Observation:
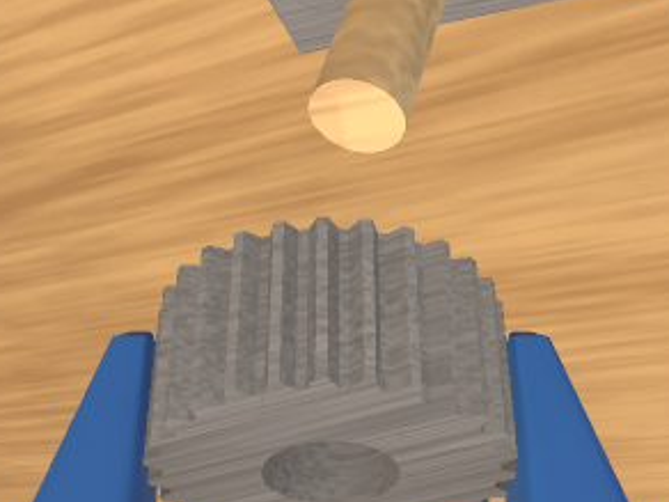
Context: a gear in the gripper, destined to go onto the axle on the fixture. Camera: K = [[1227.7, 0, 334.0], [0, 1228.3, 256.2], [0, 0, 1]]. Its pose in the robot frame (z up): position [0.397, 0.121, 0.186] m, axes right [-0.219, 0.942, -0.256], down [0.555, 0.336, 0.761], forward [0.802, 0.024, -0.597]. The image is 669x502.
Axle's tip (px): [356, 116]
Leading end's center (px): [331, 323]
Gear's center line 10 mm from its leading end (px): [331, 411]
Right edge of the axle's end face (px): [403, 132]
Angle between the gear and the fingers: 9 degrees
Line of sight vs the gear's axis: 56 degrees
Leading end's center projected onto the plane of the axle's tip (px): [404, 98]
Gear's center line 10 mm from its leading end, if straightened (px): [304, 406]
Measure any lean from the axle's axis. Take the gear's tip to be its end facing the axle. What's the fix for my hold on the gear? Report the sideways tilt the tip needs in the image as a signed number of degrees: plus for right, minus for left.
15°
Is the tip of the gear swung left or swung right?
It's swung left.
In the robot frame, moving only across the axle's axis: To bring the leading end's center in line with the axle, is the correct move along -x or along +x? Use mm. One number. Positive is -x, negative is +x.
-6
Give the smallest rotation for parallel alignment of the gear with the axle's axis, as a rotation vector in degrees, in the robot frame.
[15, 2, 0]
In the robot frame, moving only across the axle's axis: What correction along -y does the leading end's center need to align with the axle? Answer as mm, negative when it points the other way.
+4
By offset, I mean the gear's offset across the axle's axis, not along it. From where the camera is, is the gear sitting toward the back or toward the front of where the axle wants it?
front
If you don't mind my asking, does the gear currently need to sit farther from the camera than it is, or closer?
farther
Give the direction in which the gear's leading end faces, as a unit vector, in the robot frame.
[0.03, -0.25, -0.97]
